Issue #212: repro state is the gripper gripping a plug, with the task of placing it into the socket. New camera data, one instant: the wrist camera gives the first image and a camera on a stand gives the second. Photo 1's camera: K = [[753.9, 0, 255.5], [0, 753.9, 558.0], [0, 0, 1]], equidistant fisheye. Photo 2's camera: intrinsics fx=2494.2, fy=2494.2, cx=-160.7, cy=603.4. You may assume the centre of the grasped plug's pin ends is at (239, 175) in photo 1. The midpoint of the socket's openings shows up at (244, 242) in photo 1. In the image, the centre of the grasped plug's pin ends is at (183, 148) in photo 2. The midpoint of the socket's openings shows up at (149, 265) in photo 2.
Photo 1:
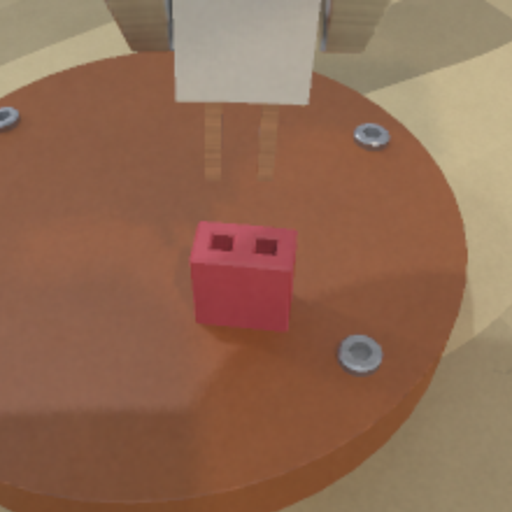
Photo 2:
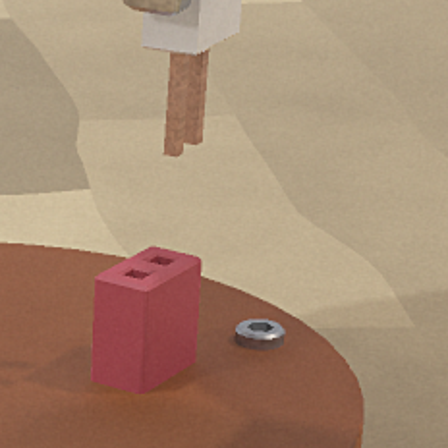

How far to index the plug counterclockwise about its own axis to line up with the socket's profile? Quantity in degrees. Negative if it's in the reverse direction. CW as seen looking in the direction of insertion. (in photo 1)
-7
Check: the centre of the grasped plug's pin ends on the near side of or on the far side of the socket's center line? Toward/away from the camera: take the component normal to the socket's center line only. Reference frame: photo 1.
Near side
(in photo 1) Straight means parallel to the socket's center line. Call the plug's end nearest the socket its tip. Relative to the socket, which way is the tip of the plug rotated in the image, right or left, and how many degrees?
Left, 2 degrees
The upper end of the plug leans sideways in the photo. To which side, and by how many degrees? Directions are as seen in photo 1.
Right, 2°
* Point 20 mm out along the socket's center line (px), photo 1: (244, 107)
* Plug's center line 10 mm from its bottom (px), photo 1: (242, 97)
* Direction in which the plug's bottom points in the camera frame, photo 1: [-0.04, 0.32, 0.95]
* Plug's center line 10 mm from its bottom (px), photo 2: (189, 54)
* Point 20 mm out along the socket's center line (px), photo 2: (158, 85)
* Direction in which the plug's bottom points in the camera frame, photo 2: [-0.01, 0.89, 0.45]
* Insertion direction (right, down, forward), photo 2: [0.01, 0.88, 0.47]
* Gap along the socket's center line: 13.8 mm
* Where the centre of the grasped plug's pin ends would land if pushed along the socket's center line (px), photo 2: (175, 272)
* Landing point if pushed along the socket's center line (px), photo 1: (240, 264)
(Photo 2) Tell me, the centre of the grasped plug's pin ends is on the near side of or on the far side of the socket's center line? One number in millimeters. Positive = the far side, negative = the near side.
-1.7
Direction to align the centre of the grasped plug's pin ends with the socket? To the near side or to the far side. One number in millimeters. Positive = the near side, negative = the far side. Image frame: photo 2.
-1.7
